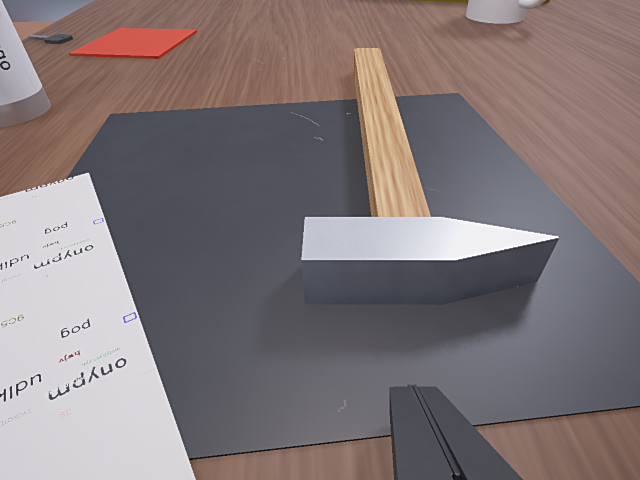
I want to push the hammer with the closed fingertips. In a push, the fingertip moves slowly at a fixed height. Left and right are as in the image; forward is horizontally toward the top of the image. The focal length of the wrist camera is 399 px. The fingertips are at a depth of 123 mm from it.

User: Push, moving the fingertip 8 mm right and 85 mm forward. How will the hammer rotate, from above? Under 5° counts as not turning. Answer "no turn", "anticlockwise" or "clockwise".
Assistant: no turn

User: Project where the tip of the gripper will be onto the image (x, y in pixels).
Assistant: (396, 222)

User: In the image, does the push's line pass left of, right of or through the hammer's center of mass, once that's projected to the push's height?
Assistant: Through it

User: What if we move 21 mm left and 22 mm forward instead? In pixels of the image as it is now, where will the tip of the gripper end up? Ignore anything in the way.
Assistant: (340, 337)
